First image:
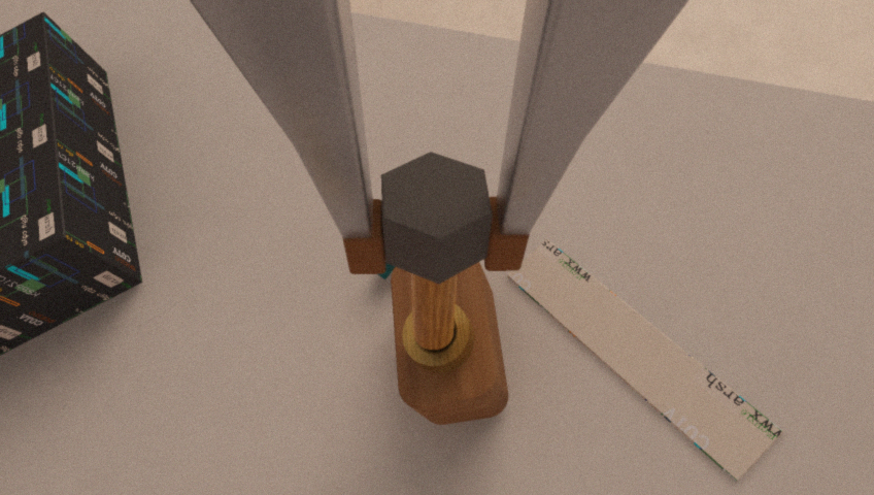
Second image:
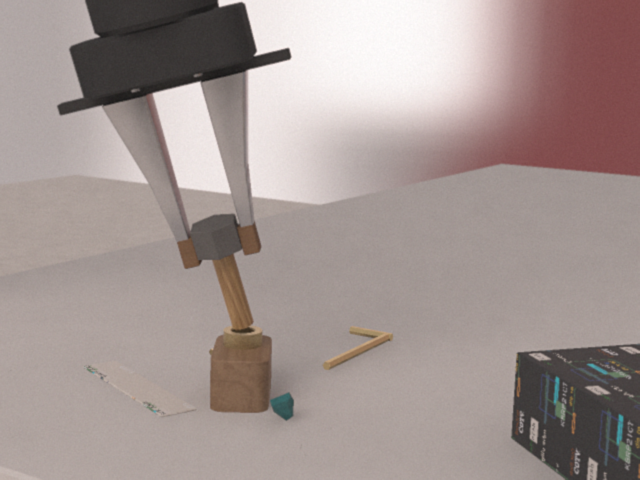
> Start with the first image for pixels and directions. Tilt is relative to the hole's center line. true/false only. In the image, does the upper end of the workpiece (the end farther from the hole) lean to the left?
false
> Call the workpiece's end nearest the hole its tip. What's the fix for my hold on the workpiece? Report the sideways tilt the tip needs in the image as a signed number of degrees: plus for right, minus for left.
15°
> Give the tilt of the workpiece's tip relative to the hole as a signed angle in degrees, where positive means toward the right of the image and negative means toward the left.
-15°
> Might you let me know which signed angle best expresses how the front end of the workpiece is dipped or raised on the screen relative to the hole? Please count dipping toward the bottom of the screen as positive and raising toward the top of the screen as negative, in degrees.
+11°
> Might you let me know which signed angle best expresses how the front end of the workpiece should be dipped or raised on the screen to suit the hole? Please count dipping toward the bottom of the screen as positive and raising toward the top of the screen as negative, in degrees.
-11°
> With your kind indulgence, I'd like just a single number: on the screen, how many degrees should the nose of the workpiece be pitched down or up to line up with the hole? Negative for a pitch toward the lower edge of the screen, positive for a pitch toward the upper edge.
+11°
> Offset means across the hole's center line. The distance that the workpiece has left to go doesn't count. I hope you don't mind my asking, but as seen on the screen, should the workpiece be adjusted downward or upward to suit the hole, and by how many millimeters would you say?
Upward, 1 mm
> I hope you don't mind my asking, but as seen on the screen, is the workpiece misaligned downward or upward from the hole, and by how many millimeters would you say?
Downward, 1 mm
